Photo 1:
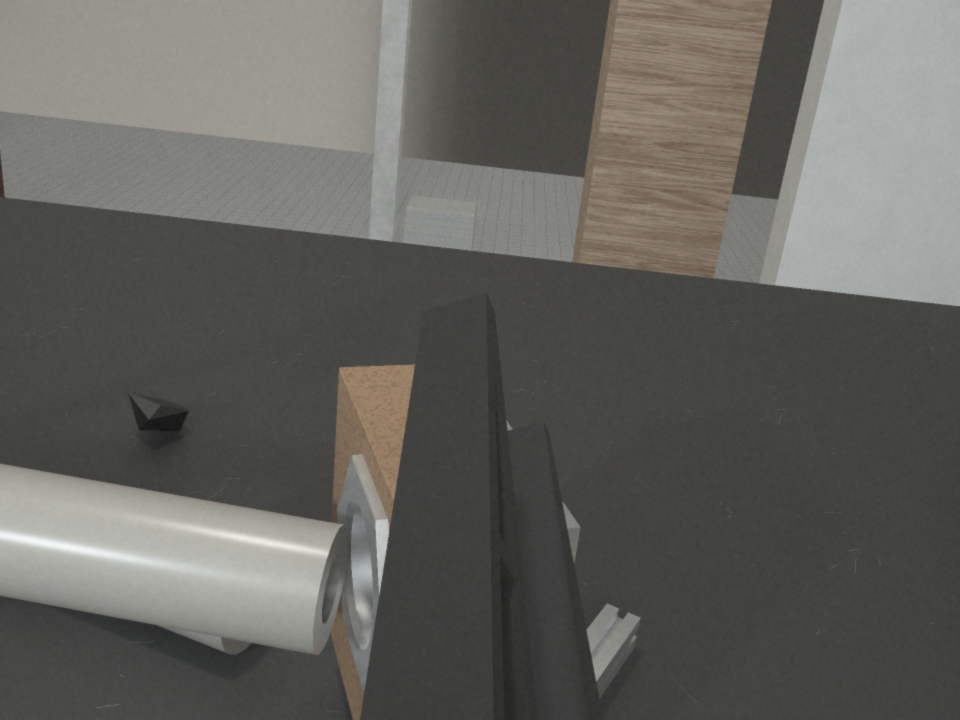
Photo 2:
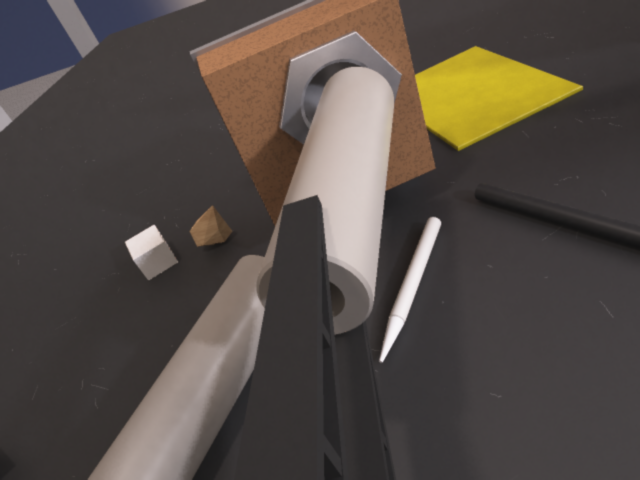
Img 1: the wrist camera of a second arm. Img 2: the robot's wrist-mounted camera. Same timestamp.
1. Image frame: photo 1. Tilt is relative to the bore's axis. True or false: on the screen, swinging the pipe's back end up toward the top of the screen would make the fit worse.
True
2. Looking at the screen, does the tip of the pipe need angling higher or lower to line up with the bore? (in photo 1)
Higher
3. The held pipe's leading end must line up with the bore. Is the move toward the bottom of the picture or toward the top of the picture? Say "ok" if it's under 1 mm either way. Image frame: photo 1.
up
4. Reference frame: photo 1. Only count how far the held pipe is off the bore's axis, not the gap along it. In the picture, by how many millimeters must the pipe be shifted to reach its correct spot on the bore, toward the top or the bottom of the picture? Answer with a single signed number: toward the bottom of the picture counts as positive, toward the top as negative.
-3.7 mm
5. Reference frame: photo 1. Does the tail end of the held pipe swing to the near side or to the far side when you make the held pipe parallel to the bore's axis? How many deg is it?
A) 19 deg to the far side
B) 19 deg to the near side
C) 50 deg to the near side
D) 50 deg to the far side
B
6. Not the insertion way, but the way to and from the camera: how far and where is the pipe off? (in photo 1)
4.9 mm too close to the camera
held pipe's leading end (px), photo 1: [331, 588]
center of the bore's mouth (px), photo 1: [357, 573]
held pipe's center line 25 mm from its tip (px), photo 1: [246, 573]
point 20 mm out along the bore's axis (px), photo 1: [288, 580]
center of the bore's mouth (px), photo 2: [341, 101]
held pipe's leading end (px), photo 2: [357, 102]
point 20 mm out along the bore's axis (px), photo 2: [353, 115]
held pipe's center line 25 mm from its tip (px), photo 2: [352, 125]
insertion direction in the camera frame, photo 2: [-0.26, -0.54, 0.80]
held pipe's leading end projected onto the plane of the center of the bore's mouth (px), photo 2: [352, 96]
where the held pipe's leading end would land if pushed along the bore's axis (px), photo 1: [361, 585]
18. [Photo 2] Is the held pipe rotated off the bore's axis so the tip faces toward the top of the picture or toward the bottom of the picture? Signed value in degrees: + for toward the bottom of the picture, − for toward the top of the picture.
-7
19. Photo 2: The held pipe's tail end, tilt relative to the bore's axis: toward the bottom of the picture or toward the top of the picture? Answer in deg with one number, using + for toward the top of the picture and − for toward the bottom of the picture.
-7
